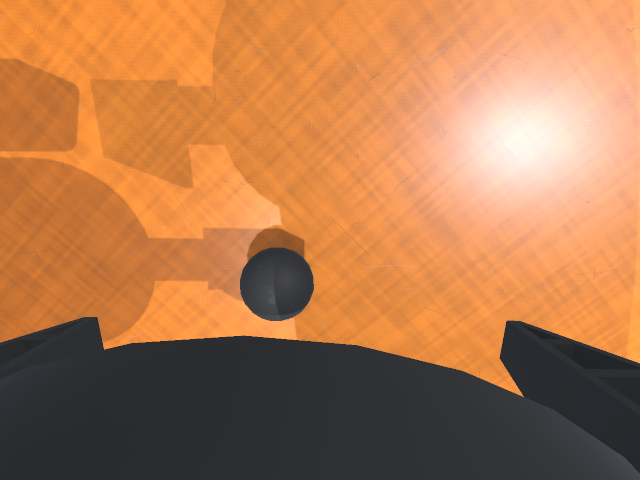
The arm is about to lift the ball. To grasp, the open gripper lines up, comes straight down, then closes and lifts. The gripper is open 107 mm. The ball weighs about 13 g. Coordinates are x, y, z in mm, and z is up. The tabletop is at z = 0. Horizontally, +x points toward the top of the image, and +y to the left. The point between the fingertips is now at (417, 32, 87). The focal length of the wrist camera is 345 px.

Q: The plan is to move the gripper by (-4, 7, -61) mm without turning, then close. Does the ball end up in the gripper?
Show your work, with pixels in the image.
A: Open fingertips: (172, 266) and (416, 268)
Their height above the table: 25 mm
Way in: clear.
The fingers overlap it by 8 mm from their tips.
They meet a corner or a slope.
That's too steep for friction to hold.
Answer: No

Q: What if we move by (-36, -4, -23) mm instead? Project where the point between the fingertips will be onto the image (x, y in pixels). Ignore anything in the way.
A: (318, 388)

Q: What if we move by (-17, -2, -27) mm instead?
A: (313, 337)
